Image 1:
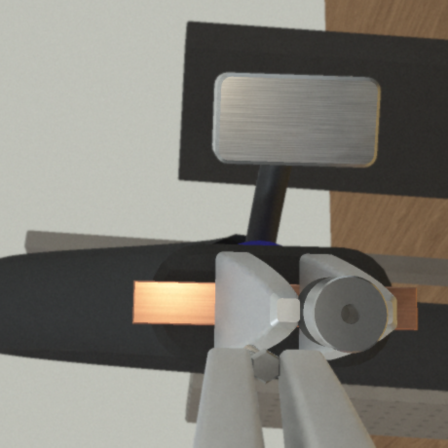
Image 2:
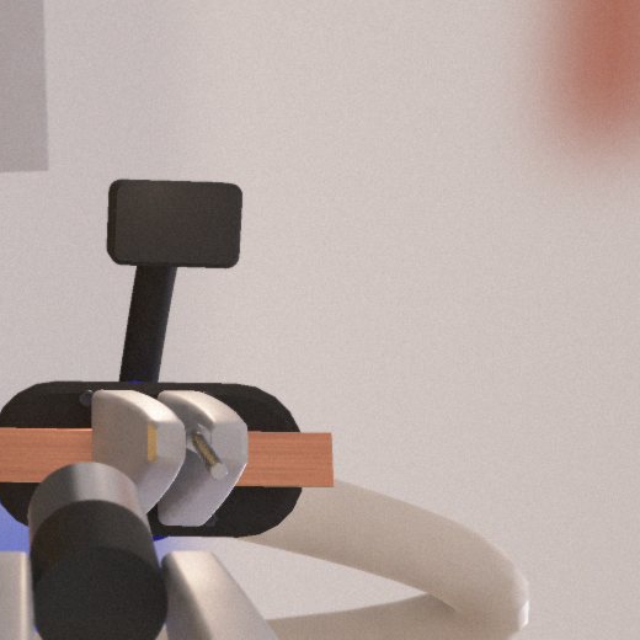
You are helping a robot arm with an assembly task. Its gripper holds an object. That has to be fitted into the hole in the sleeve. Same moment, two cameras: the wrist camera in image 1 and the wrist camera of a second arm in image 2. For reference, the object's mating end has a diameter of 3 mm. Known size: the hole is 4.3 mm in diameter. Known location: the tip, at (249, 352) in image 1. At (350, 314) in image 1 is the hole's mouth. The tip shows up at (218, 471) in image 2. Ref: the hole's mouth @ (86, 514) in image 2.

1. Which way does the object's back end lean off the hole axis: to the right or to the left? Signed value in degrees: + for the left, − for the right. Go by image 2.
3
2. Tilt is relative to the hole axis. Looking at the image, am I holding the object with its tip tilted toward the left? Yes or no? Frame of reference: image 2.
No
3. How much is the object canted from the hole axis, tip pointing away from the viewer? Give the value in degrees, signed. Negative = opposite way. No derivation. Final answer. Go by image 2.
-3
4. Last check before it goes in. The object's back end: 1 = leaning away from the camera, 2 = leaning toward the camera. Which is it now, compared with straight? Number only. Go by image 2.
1
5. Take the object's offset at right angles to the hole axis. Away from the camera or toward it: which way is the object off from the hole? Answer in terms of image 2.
away
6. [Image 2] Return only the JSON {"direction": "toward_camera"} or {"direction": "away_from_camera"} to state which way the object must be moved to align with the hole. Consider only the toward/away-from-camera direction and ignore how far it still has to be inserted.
{"direction": "toward_camera"}
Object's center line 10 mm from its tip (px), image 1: (258, 360)
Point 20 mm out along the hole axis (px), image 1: (373, 316)
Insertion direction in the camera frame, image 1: [-0.04, 0.15, 0.99]
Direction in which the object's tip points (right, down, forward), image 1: [-0.08, 0.09, 0.99]
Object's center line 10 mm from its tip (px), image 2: (205, 451)
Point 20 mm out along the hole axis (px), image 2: (77, 456)
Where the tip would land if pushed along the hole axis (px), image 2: (256, 556)
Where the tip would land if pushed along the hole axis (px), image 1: (236, 343)
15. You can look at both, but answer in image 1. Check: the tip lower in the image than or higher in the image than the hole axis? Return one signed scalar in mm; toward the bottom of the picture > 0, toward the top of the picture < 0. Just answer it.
6
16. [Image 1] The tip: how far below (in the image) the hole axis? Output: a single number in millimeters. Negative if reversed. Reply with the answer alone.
6
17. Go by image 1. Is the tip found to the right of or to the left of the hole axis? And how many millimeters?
25 mm left
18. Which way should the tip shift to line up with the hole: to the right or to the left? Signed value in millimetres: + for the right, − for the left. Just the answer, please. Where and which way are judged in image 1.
25
